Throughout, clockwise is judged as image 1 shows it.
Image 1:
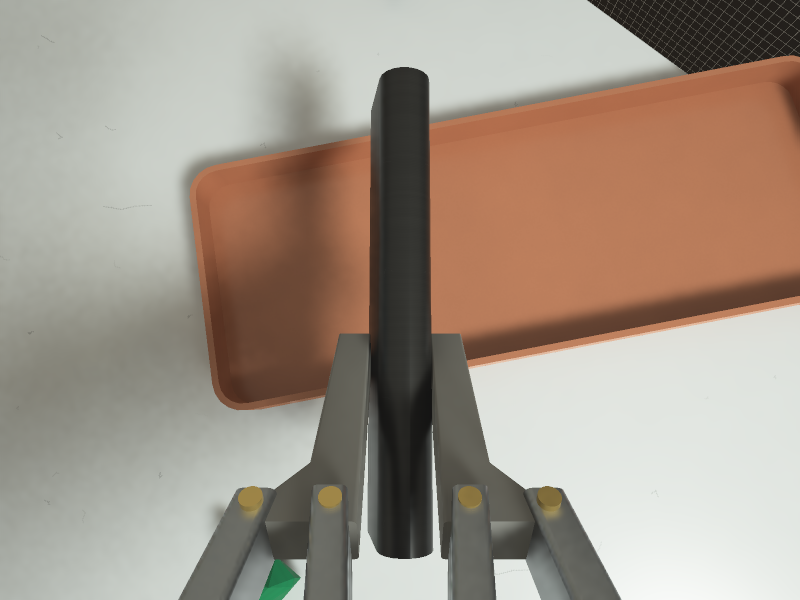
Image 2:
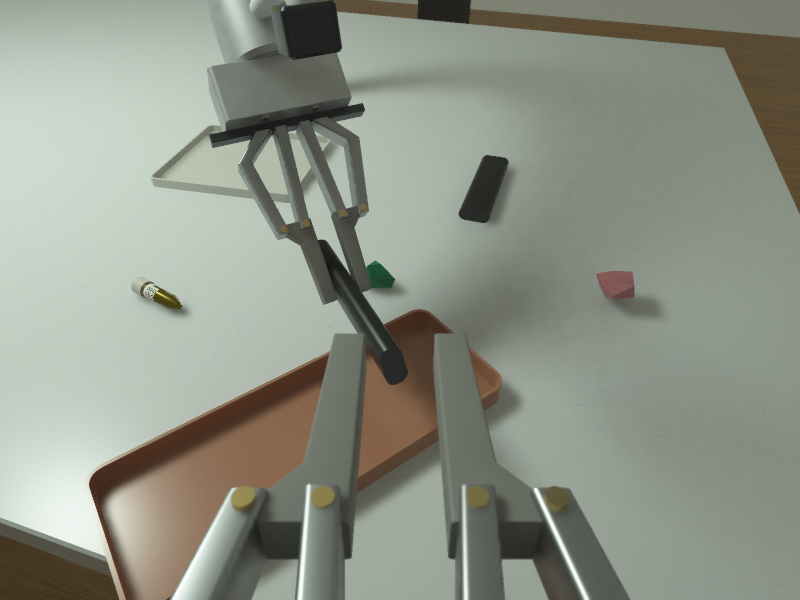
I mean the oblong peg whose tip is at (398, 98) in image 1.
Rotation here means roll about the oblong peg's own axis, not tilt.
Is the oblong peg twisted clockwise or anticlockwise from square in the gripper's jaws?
Clockwise
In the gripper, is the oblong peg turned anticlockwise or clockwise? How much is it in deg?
Clockwise, 10.4°
